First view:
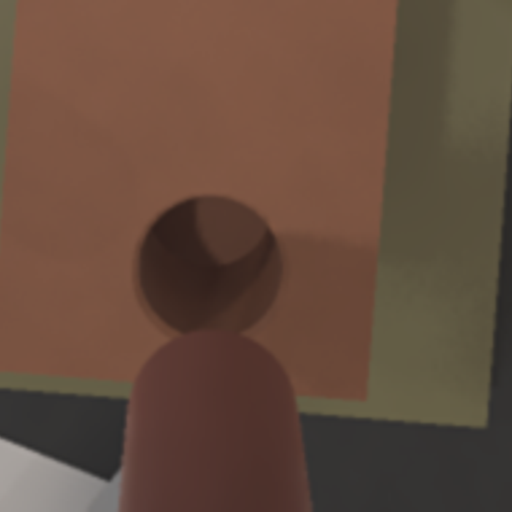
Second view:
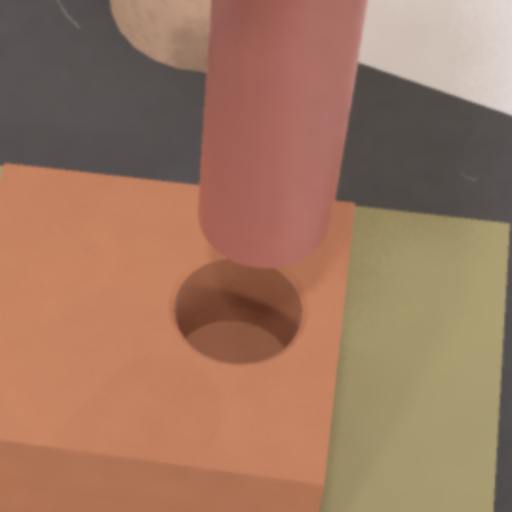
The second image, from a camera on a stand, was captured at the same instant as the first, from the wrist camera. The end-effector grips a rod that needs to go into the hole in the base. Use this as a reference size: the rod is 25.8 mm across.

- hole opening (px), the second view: [238, 306]
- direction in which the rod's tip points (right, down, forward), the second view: [0.07, 0.52, 0.85]
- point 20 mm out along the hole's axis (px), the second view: [243, 252]
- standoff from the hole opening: 33.3 mm
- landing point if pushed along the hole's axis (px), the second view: [253, 307]
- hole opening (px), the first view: [210, 271]
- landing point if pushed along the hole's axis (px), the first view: [210, 288]
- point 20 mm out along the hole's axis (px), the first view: [211, 338]
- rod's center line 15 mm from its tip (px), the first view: [214, 490]
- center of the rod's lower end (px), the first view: [212, 414]
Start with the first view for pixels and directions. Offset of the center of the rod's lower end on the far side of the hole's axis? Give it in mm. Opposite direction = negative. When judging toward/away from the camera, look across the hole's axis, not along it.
+3.2
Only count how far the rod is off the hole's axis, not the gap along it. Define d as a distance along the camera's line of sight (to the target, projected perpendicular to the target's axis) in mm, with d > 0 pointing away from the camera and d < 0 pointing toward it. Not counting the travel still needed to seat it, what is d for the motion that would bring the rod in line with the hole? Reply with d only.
-3.2
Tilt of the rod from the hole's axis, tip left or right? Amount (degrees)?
0°
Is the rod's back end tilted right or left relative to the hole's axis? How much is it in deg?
0°
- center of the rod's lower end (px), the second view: [264, 213]
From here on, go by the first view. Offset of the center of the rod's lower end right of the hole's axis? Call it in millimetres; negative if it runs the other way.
-0.1
